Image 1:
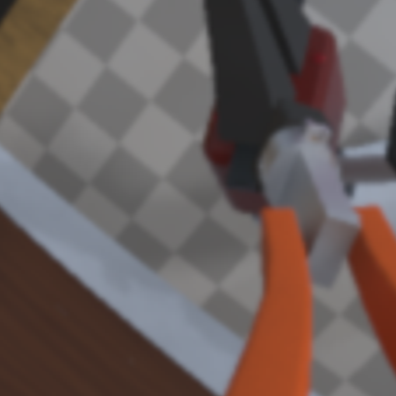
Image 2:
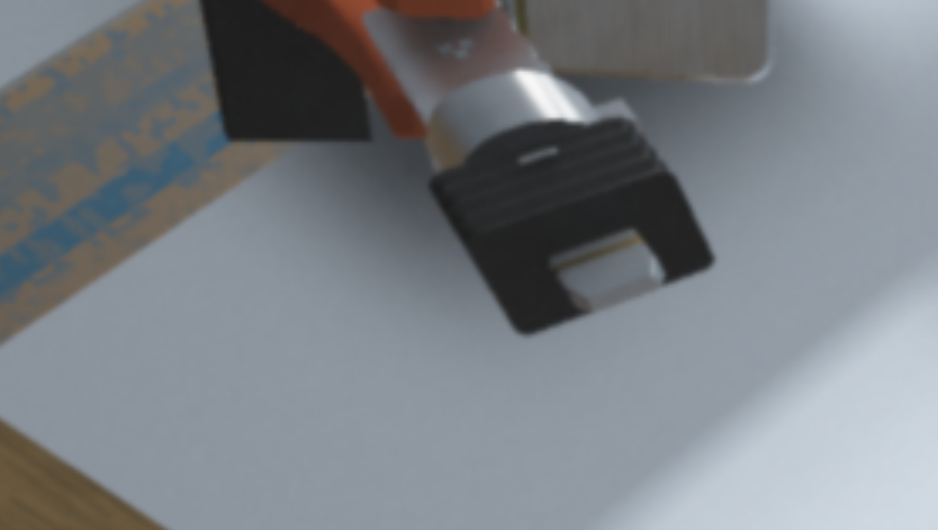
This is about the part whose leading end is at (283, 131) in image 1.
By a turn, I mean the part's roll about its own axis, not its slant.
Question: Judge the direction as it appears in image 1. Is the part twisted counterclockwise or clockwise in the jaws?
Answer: clockwise
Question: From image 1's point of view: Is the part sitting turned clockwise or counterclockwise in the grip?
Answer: clockwise
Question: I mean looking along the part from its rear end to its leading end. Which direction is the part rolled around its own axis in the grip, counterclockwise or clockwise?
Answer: clockwise
